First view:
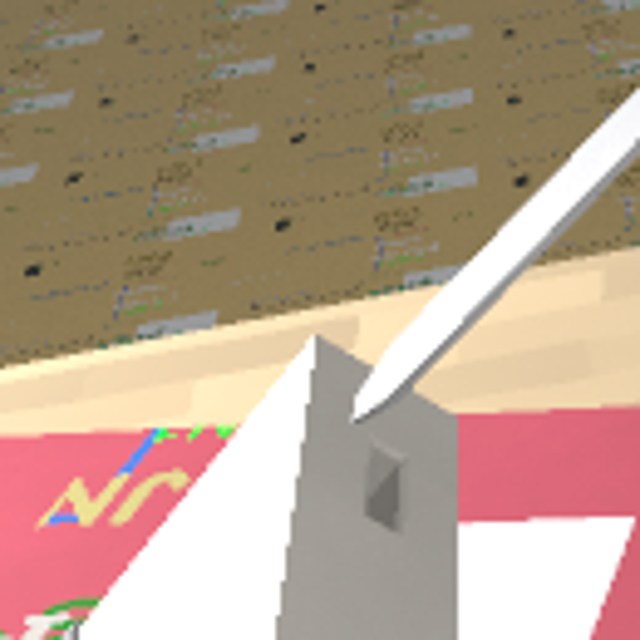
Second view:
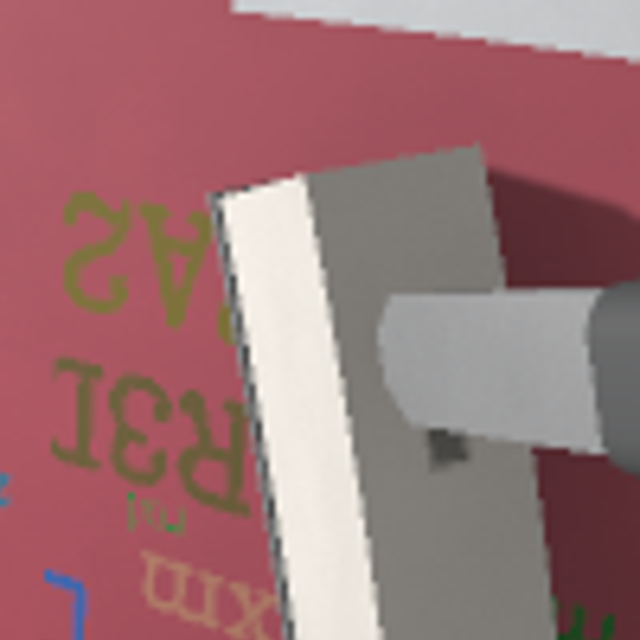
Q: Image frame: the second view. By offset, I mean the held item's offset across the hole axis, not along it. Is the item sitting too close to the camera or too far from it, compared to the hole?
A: Too close

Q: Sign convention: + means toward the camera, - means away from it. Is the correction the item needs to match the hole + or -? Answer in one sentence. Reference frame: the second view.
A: The correction is -.

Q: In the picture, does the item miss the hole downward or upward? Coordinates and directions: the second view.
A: It misses upward in the picture.

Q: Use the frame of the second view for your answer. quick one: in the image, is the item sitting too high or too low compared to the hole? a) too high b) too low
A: a

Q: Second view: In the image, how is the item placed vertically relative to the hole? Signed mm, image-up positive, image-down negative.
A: +3 mm

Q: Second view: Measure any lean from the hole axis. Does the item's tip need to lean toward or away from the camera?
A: It needs to lean away from the camera.

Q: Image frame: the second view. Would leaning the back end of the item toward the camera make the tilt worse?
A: No
